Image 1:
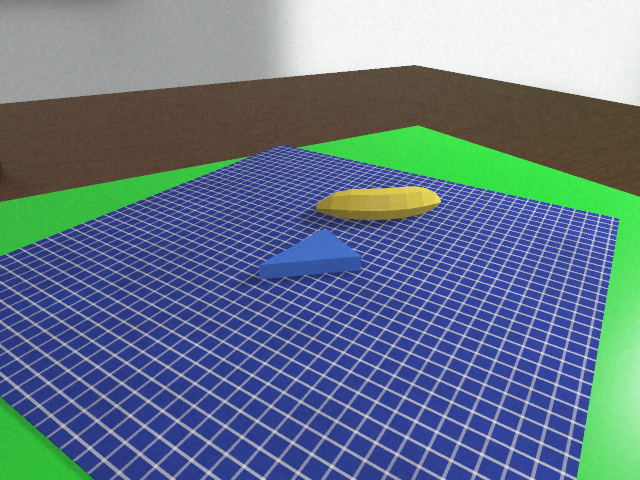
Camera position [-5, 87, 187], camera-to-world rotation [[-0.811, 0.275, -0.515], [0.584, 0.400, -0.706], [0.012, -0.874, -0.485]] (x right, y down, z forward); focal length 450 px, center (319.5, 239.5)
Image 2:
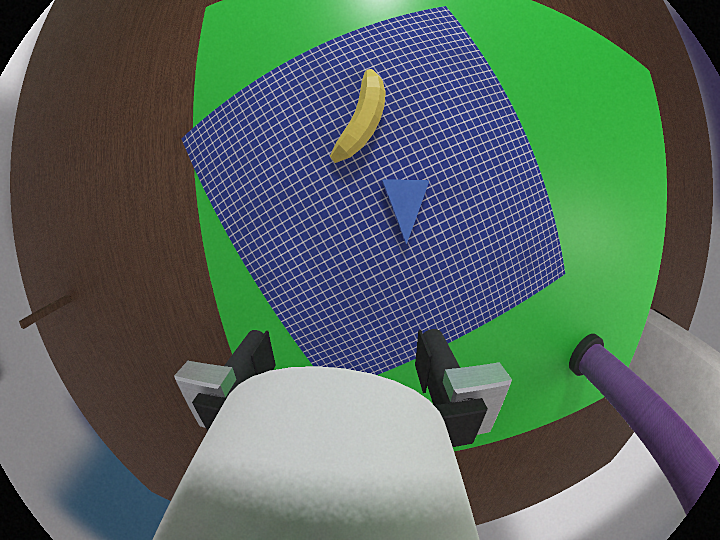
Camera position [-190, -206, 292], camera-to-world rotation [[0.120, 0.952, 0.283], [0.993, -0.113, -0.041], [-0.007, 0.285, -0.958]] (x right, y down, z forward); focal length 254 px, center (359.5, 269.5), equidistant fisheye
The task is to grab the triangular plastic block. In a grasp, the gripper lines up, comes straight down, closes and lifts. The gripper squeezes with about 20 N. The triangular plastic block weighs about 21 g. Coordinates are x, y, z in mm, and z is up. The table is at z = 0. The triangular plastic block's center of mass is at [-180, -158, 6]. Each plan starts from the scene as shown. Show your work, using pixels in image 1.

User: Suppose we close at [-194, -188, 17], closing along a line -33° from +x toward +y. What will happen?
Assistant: Open fingertips: [268, 224] and [350, 223]
Their height above the table: 17 mm
Way in: clear.
Between the pads: nothing. They close 5 mm short of it.
Answer: The fingers miss it, and close on air.

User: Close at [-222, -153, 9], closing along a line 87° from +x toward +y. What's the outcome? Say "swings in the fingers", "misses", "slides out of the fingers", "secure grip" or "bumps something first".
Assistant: Open fingertips: [338, 224] and [389, 259]
Their height above the table: 9 mm
Way in: clear.
Between the pads: nothing. They close 8 mm to the side of it.
Answer: misses

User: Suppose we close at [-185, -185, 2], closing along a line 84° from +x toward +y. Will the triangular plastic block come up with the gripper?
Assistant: Open fingertips: [284, 228] and [323, 263]
Their height above the table: 2 mm
Way in: a finger hits the triangular plastic block at [323, 259].
Answer: No.
